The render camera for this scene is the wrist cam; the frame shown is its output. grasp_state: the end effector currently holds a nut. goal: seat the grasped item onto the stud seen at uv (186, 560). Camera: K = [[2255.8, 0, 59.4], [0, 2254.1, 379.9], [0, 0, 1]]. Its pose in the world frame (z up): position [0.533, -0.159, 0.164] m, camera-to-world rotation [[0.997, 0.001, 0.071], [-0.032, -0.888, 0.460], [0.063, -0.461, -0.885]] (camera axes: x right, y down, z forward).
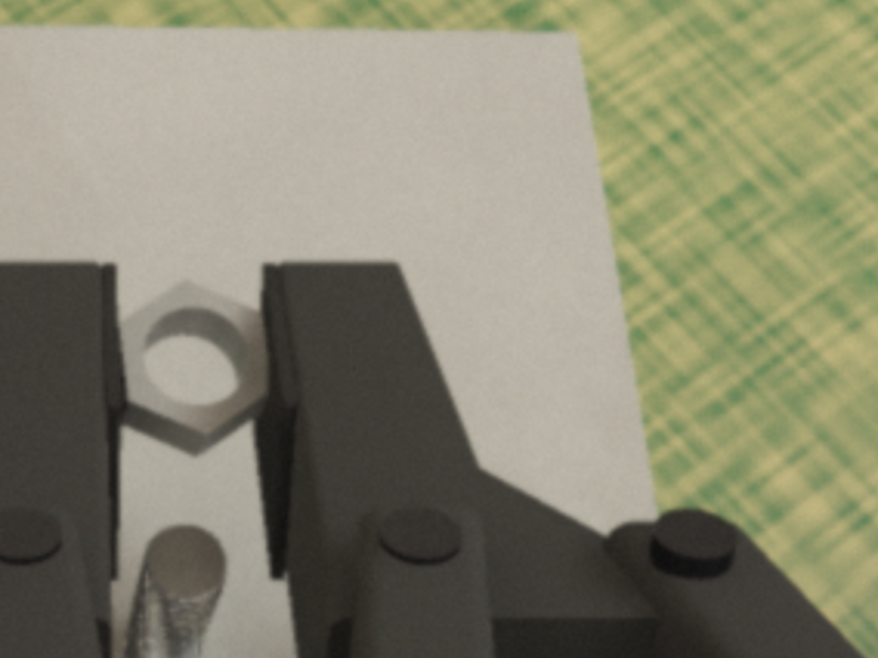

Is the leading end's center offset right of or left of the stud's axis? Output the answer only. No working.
Left
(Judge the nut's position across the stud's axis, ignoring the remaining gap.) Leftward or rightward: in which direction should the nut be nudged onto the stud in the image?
Rightward
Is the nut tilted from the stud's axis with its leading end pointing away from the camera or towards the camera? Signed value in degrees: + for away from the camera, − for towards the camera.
6
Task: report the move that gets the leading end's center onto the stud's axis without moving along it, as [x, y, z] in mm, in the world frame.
[0.3, -10.2, 0.0]
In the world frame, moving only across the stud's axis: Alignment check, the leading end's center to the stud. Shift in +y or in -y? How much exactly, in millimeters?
-y, 10.2 mm
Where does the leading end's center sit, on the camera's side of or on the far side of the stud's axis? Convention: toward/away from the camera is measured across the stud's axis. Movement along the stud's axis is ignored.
Far side
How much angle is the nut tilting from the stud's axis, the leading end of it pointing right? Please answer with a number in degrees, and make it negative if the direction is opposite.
-2
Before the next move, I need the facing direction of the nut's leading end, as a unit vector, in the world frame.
[-0.01, 0.11, -0.99]
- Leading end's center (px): (185, 383)
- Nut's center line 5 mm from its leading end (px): (195, 356)
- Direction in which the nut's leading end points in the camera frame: [-0.08, 0.36, 0.93]
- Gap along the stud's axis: 7.0 mm
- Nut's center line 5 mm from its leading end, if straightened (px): (194, 348)
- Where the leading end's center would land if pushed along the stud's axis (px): (174, 428)
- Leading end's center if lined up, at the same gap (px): (198, 519)
